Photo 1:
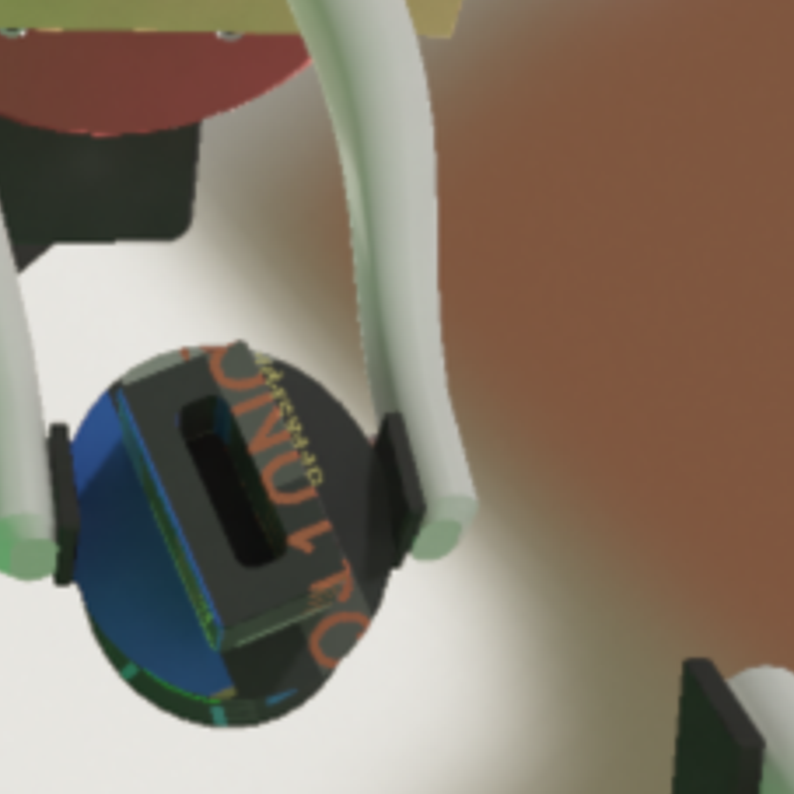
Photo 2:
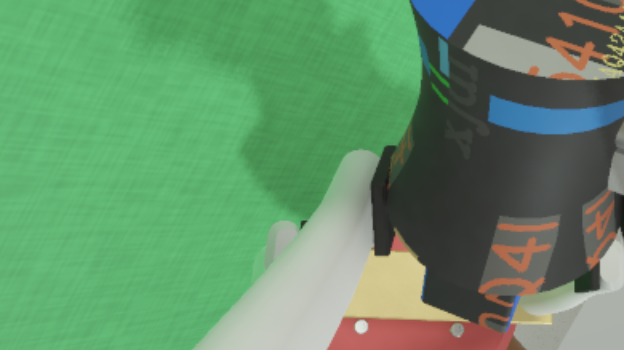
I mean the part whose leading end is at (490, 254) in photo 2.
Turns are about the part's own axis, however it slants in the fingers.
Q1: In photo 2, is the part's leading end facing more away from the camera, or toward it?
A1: Away
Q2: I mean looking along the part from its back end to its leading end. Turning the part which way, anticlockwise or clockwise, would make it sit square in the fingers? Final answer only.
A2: Anticlockwise
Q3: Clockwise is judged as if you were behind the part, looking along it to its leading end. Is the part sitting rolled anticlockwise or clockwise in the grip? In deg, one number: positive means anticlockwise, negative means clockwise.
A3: -18
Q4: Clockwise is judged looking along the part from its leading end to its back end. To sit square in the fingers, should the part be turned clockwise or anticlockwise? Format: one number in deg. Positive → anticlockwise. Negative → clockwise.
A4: -18
